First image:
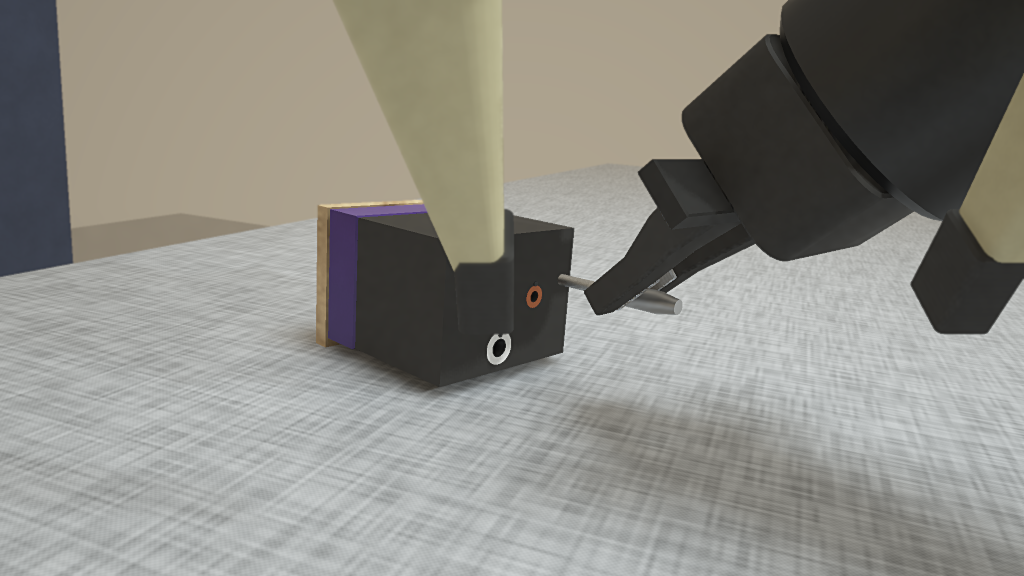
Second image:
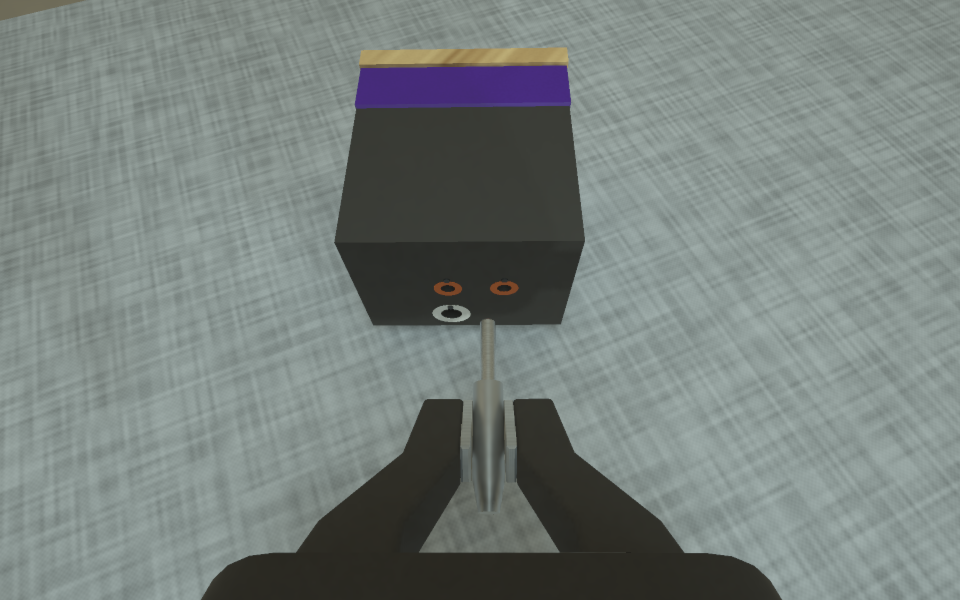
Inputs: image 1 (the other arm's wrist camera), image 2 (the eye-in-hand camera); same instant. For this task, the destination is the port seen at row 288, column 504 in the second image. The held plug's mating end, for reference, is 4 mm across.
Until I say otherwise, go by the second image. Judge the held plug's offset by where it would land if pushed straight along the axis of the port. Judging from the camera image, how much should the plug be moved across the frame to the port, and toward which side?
4.8 mm toward the right
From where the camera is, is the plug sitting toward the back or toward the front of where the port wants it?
front
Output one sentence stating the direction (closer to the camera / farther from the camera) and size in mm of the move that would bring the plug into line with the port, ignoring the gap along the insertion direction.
Move it 10.7 mm farther from the camera.
